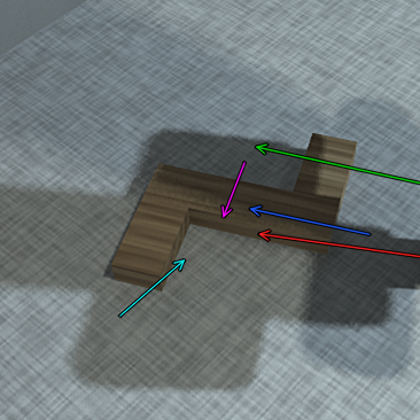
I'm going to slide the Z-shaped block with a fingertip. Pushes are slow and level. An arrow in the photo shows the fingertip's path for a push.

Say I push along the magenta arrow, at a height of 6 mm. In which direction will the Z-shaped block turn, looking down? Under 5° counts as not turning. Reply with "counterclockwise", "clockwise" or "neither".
counterclockwise
